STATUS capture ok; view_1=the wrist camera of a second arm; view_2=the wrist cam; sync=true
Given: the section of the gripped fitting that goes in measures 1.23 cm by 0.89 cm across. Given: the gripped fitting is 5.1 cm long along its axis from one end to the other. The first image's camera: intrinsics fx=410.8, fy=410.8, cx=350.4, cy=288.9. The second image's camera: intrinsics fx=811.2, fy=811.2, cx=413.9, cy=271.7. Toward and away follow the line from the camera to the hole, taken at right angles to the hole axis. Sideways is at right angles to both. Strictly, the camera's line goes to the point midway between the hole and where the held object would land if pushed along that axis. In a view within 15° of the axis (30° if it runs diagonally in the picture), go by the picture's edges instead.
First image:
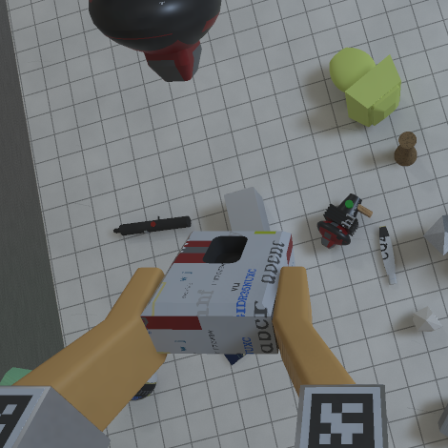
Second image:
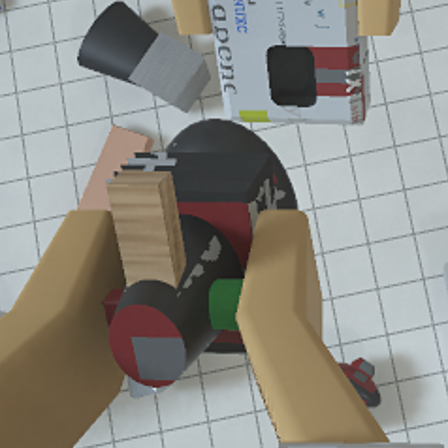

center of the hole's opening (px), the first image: [225, 249]
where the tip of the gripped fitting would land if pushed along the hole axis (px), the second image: [298, 88]
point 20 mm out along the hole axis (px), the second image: [271, 114]
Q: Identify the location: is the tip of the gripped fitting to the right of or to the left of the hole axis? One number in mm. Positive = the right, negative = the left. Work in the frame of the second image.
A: 2
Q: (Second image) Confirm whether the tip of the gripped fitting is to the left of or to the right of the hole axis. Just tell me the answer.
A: right
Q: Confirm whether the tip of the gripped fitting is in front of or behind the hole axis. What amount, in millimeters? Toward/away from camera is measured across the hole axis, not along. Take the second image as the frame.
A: behind, 2 mm
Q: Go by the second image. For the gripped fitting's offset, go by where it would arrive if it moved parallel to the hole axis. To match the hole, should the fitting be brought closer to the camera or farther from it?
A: Closer
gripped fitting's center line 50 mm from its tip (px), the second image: [148, 344]
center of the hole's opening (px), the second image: [291, 76]
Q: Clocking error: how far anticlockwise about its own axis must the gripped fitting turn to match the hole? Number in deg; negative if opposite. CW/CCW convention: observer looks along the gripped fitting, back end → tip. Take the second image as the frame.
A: -1
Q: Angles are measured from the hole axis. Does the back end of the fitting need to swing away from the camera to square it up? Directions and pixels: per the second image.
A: Yes
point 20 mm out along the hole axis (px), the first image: [209, 184]
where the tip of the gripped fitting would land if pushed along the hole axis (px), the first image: [223, 244]
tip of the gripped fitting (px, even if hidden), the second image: [247, 186]
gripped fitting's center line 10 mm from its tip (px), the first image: [165, 23]
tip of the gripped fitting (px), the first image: [181, 75]
